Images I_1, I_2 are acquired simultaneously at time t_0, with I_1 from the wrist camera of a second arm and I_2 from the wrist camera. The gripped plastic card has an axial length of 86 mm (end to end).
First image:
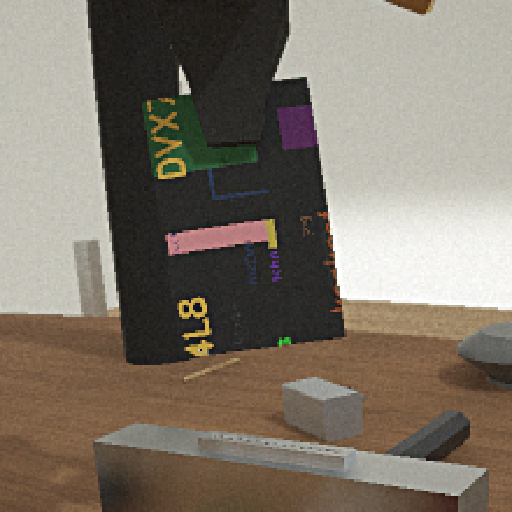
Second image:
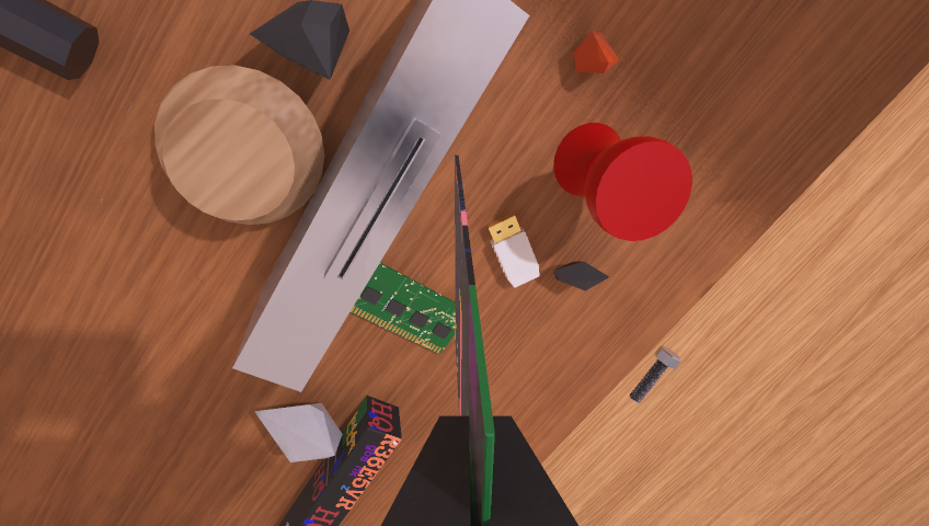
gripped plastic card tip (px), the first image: (263, 348)
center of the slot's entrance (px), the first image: (273, 442)
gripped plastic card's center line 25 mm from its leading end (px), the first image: (252, 271)
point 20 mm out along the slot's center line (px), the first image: (269, 388)
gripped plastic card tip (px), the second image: (456, 255)
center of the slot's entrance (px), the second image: (379, 211)
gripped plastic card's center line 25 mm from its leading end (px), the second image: (460, 307)
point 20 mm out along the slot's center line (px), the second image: (381, 233)
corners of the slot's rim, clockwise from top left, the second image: (418, 140), (421, 142), (343, 275), (340, 274)
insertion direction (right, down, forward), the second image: [-0.18, -0.43, 0.88]
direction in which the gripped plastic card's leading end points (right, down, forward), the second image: [-0.05, -0.49, 0.87]
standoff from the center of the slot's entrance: 38 mm
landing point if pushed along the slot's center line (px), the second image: (437, 208)
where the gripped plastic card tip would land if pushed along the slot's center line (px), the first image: (272, 460)
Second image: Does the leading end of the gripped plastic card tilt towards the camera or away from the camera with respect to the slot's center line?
towards
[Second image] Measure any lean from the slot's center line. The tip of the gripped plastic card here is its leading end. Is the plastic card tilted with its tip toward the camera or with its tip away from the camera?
It's tilted 2° with its tip toward the camera.
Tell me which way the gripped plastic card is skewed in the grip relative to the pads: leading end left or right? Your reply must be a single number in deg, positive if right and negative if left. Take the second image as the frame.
-3
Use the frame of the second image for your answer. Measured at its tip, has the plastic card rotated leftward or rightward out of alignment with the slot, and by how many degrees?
Rightward, 8°
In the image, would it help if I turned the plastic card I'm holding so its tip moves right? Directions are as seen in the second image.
No
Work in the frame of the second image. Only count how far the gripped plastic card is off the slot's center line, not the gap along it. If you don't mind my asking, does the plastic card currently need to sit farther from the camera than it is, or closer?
closer
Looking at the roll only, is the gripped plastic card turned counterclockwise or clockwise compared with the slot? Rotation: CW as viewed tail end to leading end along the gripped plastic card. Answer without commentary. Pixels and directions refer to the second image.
counterclockwise
